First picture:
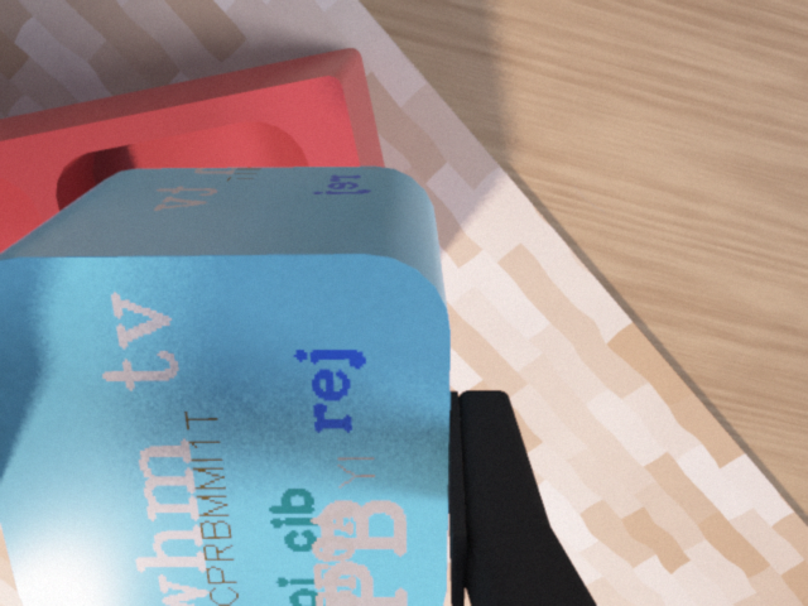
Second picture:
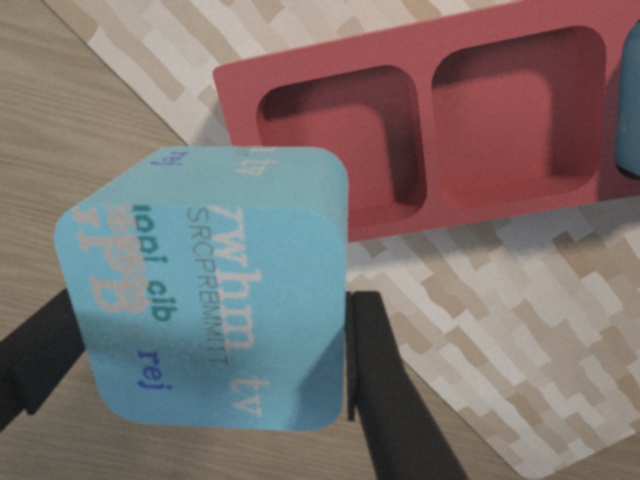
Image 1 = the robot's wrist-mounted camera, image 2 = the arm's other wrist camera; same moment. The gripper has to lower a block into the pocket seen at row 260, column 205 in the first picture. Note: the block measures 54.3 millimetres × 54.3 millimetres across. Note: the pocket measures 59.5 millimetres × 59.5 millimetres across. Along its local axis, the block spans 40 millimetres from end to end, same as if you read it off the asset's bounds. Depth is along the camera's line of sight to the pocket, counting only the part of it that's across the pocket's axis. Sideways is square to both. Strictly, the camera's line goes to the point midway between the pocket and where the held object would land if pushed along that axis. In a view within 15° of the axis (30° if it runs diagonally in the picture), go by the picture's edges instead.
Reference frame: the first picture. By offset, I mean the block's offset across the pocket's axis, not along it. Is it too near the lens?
Yes
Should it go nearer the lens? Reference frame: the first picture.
No
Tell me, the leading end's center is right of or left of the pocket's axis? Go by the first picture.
Right
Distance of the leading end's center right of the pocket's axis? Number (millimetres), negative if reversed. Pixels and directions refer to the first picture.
17.4
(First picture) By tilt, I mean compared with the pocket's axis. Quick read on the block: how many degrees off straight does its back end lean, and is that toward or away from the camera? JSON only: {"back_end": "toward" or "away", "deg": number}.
{"back_end": "toward", "deg": 3}
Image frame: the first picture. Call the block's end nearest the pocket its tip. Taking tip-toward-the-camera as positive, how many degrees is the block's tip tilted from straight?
-3 degrees
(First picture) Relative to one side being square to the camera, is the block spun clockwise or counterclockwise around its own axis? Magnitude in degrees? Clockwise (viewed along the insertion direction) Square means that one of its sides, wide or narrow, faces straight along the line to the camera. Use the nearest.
Counterclockwise, 22°
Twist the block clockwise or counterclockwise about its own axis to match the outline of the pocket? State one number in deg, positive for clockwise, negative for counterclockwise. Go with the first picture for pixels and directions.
-11
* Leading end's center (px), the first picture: [270, 329]
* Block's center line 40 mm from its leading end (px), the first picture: [218, 473]
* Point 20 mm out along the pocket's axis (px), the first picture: [180, 295]
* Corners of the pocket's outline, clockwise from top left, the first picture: [40, 162], [295, 111], [355, 350], [128, 387]
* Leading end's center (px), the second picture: [250, 242]
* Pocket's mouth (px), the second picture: [344, 157]
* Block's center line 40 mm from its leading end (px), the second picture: [209, 331]
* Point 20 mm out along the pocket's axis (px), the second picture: [344, 171]
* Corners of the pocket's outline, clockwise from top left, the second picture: [248, 92], [413, 58], [430, 215], [285, 239]
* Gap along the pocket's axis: 55.7 mm
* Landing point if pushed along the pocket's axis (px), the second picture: [274, 182]
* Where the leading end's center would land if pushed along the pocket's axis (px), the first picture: [316, 221]
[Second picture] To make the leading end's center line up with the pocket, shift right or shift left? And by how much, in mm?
Right, 24.2 mm
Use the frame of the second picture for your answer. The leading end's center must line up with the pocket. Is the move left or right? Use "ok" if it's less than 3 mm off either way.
Right
